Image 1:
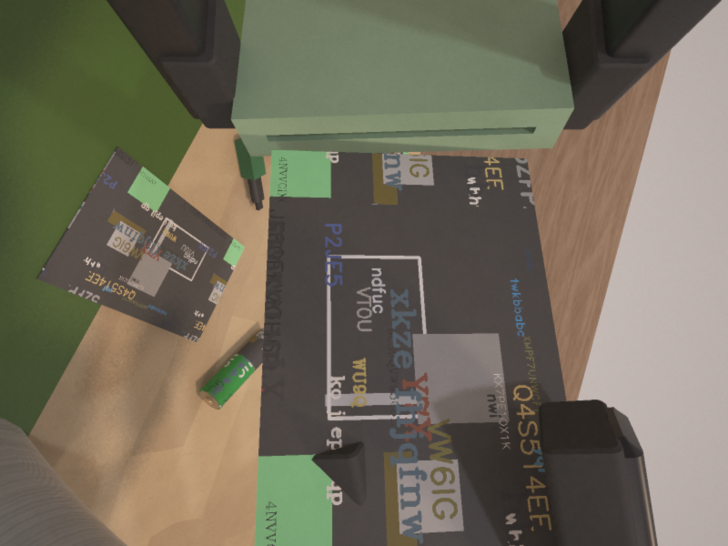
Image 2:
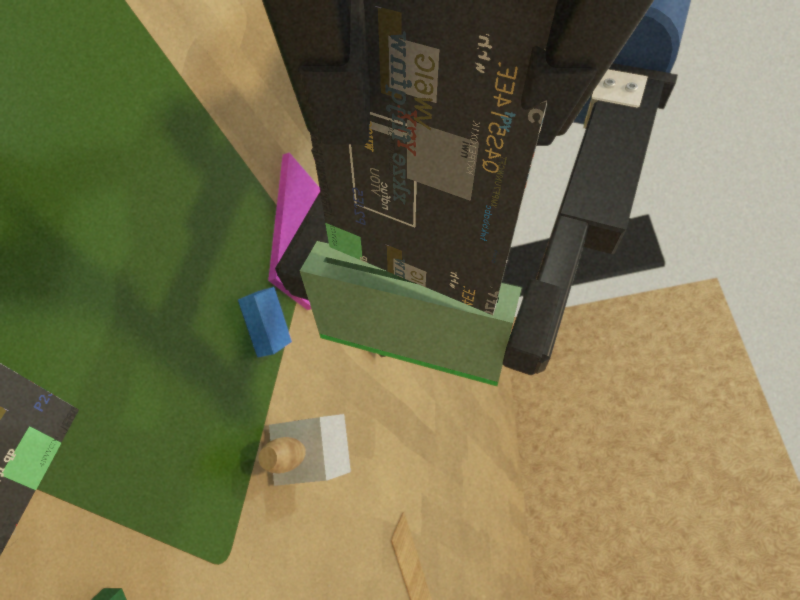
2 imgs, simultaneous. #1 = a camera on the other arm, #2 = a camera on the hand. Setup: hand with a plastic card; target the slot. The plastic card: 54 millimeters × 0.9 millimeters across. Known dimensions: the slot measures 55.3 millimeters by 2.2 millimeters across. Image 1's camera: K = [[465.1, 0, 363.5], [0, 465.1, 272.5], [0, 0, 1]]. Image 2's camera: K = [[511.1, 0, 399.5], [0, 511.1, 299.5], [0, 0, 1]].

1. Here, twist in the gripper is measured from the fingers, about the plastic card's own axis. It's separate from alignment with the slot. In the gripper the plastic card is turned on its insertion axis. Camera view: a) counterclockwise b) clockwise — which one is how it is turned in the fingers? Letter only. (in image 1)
b

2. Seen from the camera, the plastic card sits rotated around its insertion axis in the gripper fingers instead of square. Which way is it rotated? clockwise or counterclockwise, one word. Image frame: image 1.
clockwise

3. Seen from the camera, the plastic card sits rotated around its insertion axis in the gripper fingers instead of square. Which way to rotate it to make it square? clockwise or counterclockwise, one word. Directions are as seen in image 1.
counterclockwise

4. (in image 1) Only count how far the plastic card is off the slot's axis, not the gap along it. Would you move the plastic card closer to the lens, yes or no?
Yes

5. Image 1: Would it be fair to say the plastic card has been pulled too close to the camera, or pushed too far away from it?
pushed

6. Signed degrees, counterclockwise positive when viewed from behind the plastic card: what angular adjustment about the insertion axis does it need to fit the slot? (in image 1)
+10

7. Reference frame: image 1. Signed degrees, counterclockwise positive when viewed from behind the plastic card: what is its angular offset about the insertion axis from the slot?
-10

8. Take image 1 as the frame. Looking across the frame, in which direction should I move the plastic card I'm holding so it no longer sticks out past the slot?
To the left.

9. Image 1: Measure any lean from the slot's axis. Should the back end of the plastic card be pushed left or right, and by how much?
Left, 2°

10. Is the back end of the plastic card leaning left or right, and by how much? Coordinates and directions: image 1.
Right, 2°

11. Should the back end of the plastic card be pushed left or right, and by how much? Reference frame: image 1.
Left, 2°
